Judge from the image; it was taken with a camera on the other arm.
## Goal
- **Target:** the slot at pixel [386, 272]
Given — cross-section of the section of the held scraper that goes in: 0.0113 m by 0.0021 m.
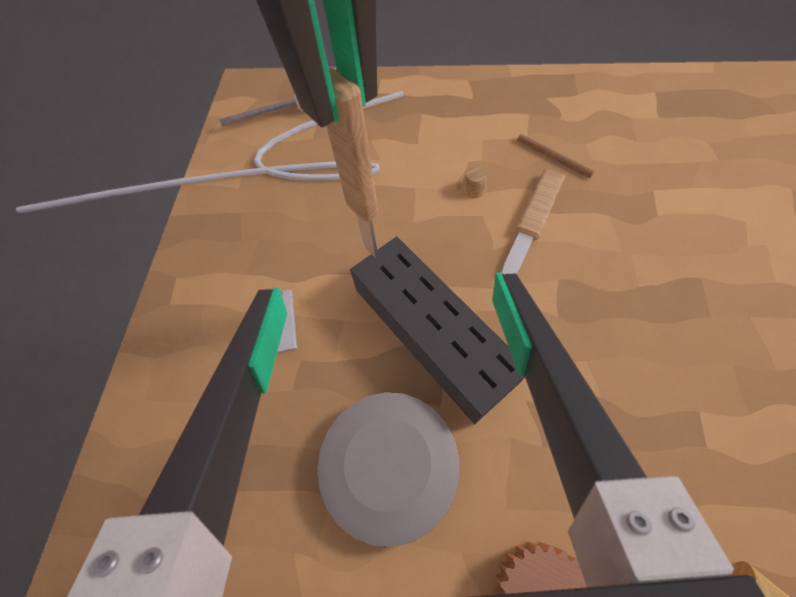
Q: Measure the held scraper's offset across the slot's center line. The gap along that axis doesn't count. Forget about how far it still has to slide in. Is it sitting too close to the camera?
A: Yes
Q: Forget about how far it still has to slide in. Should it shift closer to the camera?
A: No
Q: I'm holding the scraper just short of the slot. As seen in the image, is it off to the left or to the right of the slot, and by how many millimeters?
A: To the left, 7.2 mm
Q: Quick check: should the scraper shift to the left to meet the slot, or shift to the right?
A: It should shift to the right.
